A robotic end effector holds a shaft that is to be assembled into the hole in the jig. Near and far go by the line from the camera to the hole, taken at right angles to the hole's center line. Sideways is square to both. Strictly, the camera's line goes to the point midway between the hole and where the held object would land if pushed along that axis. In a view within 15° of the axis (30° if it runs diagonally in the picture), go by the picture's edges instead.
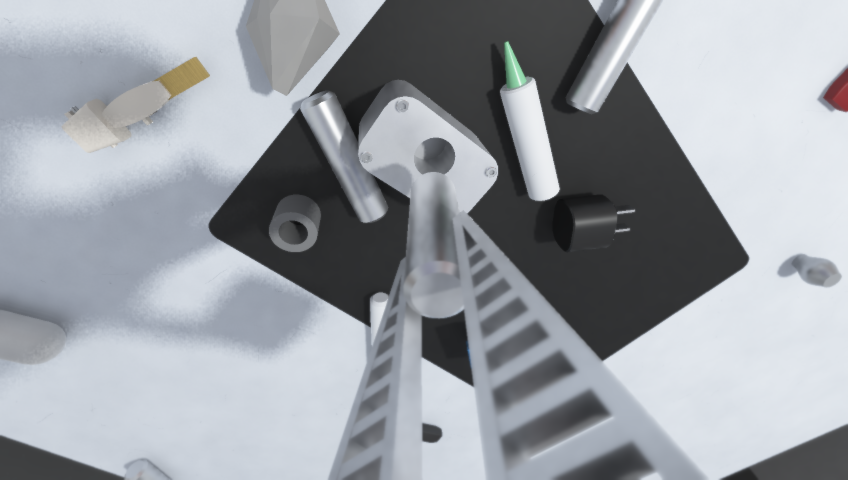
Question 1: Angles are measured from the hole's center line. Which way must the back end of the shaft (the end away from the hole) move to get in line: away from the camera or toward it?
Away from the camera
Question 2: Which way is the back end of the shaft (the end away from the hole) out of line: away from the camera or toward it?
Toward it
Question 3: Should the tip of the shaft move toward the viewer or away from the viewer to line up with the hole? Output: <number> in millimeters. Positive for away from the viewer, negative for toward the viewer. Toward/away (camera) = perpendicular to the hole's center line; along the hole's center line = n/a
-2.6
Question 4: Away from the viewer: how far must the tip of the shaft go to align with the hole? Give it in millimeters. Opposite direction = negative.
-2.6
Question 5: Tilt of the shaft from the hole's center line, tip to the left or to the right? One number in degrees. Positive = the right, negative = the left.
6
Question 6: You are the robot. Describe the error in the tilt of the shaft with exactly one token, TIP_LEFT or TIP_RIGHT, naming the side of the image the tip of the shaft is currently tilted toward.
TIP_RIGHT
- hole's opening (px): x=434, y=158
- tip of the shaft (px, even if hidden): x=433, y=191
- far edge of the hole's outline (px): x=441, y=176
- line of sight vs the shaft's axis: 22°
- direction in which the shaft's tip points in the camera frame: [0.01, -0.48, 0.88]
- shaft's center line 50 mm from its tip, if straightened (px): x=458, y=265
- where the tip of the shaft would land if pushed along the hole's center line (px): x=424, y=168
